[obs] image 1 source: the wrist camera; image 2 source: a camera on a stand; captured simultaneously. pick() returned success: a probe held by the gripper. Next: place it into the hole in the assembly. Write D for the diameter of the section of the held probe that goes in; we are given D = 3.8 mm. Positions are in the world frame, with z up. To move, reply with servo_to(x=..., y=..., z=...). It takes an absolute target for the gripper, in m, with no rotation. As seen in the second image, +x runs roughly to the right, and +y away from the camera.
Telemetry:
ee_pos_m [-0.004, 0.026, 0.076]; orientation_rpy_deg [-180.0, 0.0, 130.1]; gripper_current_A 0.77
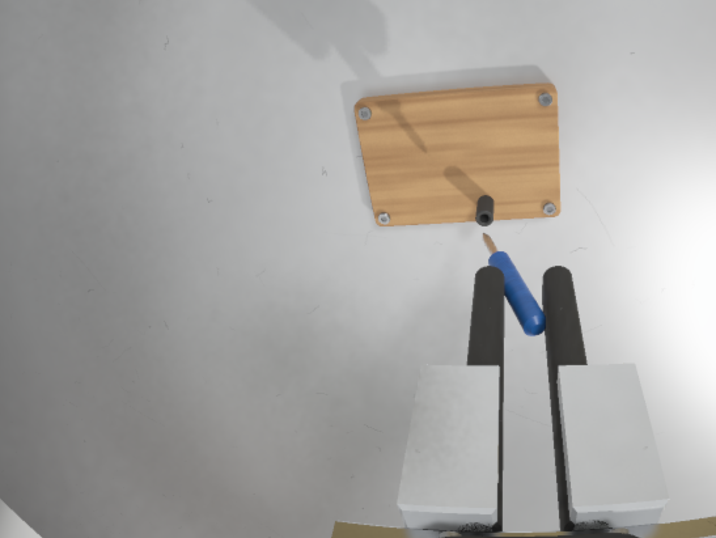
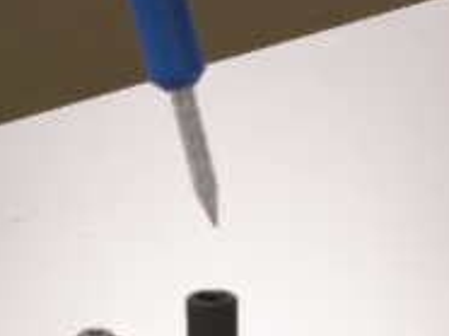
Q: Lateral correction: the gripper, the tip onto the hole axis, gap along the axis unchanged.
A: servo_to(x=-0.005, y=0.025, z=0.076)

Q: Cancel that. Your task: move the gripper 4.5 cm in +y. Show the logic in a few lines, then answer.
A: Now at [-0.004, 0.026, 0.076]
Move by [0.000, 0.045, 0.000]
x: -0.004 + 0.000 = -0.004
y: 0.026 + 0.045 = 0.071
z: 0.076 + 0.000 = 0.076
Answer: servo_to(x=-0.004, y=0.071, z=0.076)
